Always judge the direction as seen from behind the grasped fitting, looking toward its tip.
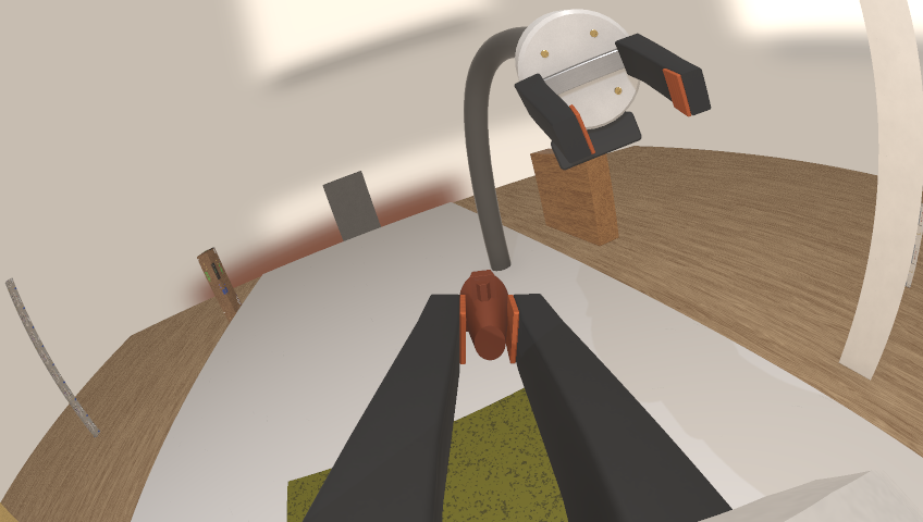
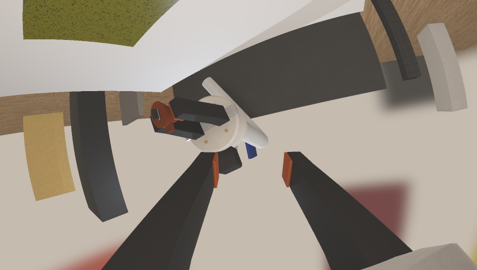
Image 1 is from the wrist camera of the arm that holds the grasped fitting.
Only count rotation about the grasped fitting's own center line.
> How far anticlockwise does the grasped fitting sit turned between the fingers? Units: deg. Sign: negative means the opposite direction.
+7
